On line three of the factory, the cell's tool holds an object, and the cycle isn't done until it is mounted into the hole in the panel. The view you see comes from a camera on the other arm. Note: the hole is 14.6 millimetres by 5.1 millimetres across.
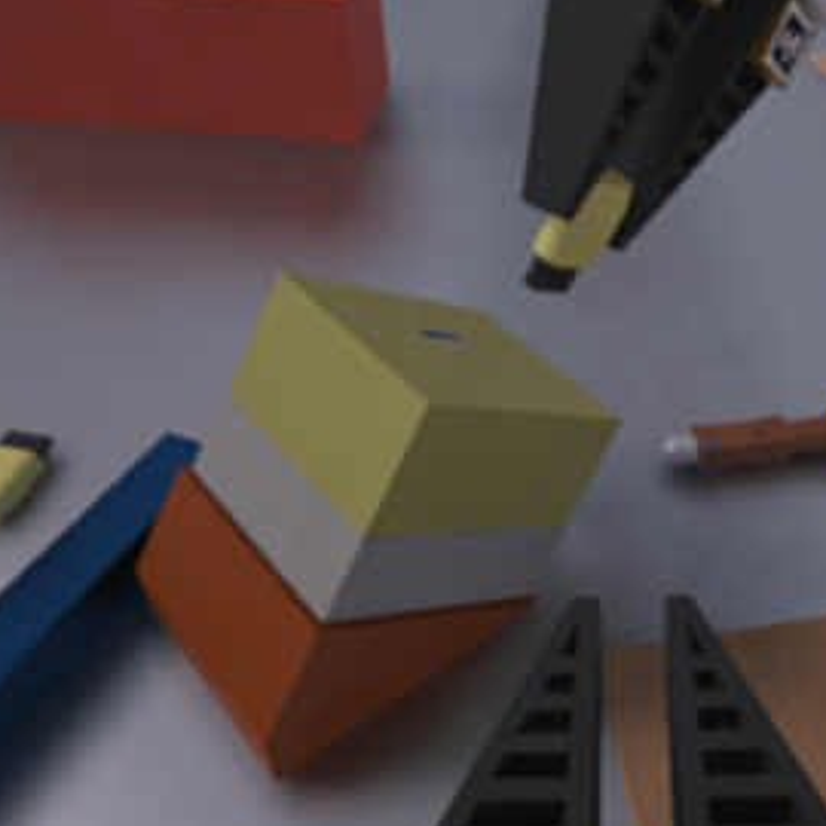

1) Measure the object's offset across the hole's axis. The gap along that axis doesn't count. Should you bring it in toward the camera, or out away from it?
Out away from it
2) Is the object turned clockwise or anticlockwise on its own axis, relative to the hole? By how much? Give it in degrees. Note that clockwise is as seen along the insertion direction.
1 deg anticlockwise
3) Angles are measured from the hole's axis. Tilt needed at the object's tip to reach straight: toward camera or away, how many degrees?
Toward, 12°
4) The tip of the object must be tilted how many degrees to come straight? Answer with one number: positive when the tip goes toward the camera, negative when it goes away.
+12°
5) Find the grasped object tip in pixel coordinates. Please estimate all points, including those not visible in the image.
[547, 288]
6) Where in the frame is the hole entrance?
[444, 337]
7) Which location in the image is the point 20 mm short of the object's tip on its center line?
[585, 218]
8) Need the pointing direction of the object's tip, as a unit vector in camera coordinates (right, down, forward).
[-0.47, 0.77, 0.43]
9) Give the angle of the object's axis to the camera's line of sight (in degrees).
67
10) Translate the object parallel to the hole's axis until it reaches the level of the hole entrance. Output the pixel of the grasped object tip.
[501, 380]
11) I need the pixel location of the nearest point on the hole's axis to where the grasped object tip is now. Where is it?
[487, 247]
